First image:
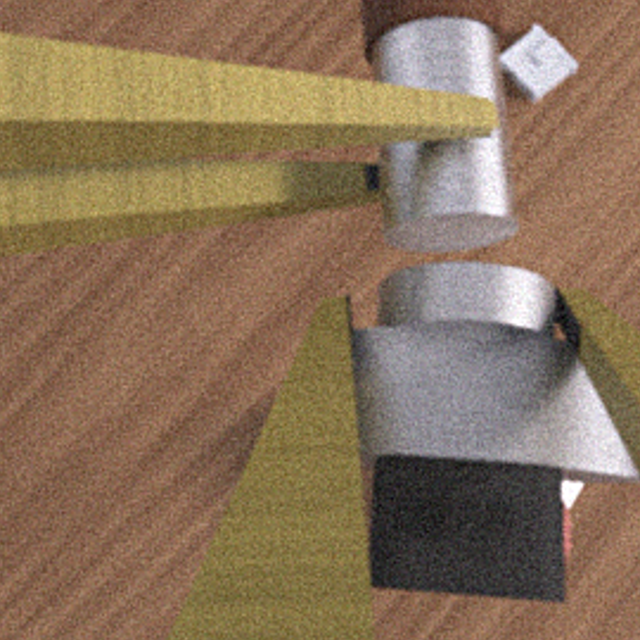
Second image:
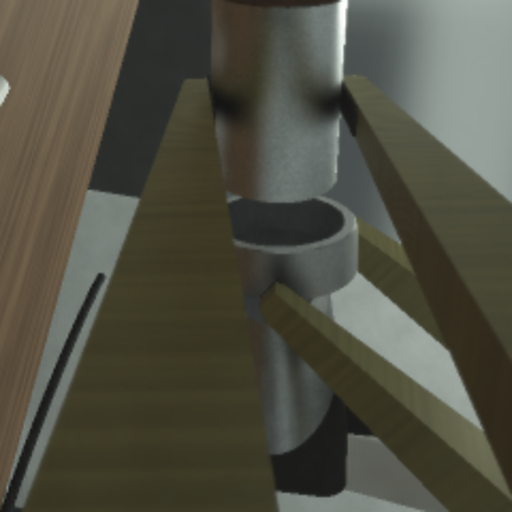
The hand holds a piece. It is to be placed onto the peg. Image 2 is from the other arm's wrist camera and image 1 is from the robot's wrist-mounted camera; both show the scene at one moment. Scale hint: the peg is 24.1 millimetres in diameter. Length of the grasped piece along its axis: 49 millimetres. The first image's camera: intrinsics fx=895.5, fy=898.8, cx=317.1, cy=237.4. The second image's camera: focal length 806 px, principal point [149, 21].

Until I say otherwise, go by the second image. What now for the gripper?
Swing the piece's tail end 4° to the left and 7° further from the camera, pivoting on its leading end. Move the piece 1 mm to the left and 1 mm nearer to the camera. Then slide it straight on.

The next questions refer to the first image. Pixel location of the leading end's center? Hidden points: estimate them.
[465, 290]

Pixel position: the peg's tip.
[450, 233]

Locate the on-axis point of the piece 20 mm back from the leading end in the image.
[463, 405]

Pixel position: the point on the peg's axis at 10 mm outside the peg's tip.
[455, 288]

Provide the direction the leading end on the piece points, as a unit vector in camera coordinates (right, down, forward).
[0.07, -0.93, 0.35]

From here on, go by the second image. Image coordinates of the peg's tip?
[272, 171]

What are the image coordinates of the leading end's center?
[278, 218]

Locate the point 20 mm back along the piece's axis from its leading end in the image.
[281, 311]

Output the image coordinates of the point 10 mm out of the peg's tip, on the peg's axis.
[271, 217]

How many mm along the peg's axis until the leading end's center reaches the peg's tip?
11 mm

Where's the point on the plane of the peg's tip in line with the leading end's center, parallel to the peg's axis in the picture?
[279, 168]

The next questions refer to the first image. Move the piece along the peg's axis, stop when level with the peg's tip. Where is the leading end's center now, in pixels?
[460, 231]

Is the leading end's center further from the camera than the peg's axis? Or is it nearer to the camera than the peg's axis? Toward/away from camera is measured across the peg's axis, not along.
Nearer
